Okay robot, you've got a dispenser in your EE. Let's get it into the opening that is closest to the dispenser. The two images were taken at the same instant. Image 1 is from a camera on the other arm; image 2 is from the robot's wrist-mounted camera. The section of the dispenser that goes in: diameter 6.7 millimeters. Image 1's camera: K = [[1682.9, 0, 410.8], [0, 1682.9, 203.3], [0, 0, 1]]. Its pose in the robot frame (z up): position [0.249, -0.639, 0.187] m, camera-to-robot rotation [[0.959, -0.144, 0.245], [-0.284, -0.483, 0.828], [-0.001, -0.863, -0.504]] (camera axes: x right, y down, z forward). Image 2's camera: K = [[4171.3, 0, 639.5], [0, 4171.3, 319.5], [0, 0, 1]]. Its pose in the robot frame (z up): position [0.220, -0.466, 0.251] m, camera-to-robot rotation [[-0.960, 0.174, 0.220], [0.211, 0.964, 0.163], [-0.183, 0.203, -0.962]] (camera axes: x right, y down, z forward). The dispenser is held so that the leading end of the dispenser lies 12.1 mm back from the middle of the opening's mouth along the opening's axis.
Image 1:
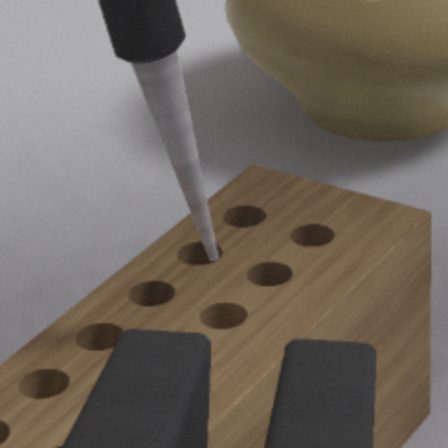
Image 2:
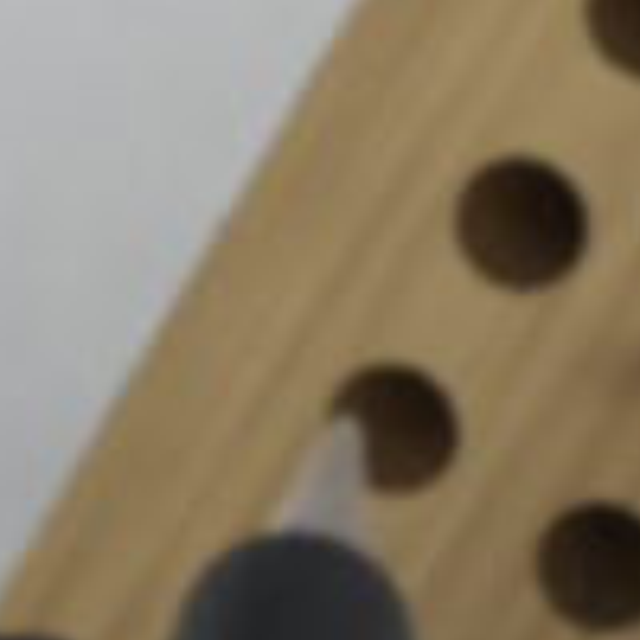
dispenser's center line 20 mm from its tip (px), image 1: [178, 139]
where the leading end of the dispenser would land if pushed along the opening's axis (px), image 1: [218, 326]
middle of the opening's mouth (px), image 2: [392, 429]
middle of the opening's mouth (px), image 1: [223, 315]

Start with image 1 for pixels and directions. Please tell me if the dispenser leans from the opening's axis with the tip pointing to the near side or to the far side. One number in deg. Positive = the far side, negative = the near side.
-2
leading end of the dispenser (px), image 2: [346, 429]

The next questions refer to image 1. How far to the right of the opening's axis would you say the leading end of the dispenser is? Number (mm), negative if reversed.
-1

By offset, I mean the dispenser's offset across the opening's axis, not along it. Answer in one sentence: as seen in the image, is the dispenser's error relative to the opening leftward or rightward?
Its error is leftward.
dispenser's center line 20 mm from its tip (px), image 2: [318, 543]
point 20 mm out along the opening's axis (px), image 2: [292, 523]
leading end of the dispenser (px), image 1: [214, 258]

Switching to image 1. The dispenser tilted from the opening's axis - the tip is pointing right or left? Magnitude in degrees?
right, 11°

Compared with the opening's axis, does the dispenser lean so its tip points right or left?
right
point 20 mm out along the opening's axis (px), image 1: [215, 202]
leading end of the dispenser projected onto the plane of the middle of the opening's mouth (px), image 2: [404, 377]
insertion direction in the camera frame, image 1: [0.00, 0.86, 0.50]

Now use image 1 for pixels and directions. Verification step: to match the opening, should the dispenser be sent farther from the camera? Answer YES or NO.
YES

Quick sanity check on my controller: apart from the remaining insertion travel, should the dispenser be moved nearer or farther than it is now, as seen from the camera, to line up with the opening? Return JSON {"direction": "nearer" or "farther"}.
{"direction": "farther"}

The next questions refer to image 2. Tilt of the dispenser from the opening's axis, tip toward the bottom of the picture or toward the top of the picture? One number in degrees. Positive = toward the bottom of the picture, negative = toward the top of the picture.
-1

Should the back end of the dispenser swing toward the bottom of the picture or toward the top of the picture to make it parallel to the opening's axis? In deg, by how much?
up, 1°
